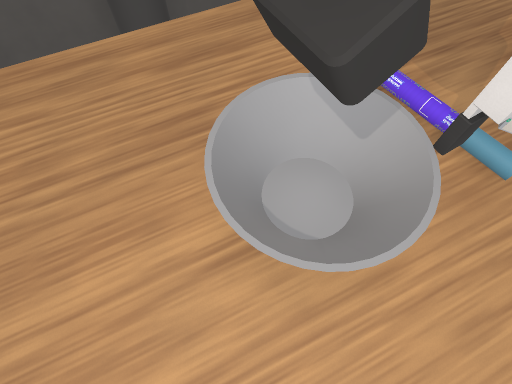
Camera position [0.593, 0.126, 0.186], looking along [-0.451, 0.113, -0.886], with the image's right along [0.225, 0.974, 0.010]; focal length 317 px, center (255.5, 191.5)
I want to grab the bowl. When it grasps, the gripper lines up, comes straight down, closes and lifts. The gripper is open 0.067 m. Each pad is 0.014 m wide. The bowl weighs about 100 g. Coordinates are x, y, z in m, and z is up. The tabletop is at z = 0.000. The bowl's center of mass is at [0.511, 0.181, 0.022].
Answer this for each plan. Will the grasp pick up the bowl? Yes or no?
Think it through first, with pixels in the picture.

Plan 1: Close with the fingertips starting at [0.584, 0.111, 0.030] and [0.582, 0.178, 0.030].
Open fingertips: [214, 344] and [354, 304]
Their height above the table: 0.030 m
Way in: clear.
Between the pads: nothing. They close 0.005 m to the side of it.
Answer: No
